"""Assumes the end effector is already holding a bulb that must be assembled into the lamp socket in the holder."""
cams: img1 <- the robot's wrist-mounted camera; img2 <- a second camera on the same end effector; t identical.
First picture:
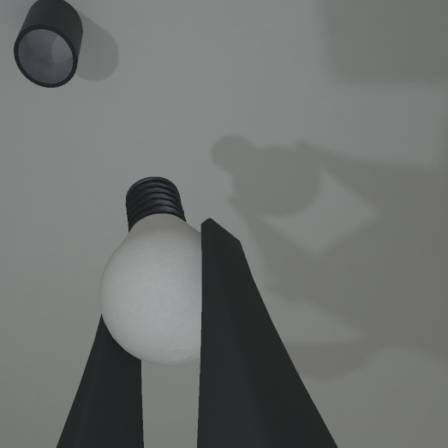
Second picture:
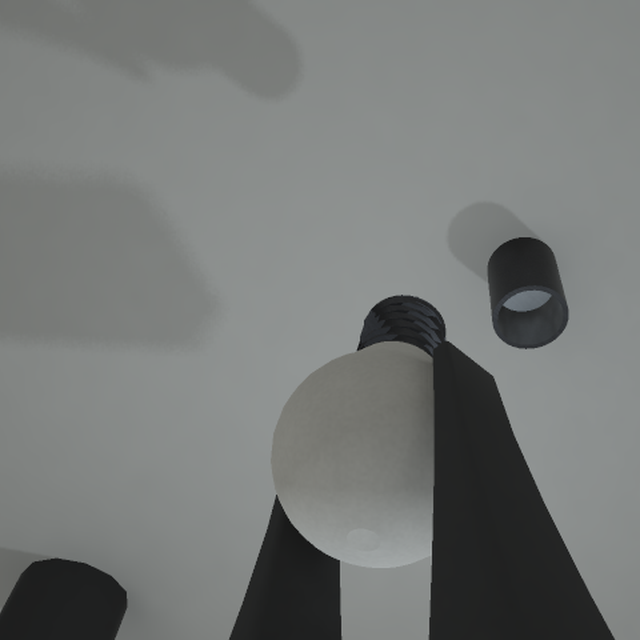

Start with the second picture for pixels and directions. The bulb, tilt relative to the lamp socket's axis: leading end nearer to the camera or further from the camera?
further
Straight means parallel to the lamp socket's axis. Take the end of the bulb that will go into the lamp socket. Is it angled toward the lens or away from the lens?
Away from the lens
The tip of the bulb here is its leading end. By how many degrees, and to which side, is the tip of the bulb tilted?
4° to the right
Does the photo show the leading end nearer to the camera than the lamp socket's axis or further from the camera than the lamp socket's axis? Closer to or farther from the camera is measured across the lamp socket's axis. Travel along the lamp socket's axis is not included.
nearer
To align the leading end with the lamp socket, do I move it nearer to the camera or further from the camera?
further
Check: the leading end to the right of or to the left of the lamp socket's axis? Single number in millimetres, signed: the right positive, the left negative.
-28.6
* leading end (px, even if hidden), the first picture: (152, 197)
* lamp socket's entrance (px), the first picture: (46, 57)
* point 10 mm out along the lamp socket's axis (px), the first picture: (42, 70)
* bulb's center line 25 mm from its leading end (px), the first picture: (162, 257)
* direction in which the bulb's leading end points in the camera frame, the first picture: [-0.13, -0.74, 0.66]
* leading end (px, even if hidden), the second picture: (405, 329)
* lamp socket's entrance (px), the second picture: (530, 318)
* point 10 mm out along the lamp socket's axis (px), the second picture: (534, 339)
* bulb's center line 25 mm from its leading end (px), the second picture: (389, 407)
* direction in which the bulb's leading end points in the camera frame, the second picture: [0.13, -0.63, 0.76]
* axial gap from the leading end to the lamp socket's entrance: 43.8 mm
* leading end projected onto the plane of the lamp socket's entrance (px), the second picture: (412, 229)
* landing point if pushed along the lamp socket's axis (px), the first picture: (147, 123)
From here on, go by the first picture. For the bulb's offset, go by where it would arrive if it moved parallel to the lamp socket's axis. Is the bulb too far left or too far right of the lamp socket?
right
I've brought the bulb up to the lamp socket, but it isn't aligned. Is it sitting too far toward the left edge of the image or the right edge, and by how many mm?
The right edge, 36.9 mm
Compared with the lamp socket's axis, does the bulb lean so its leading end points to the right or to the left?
left
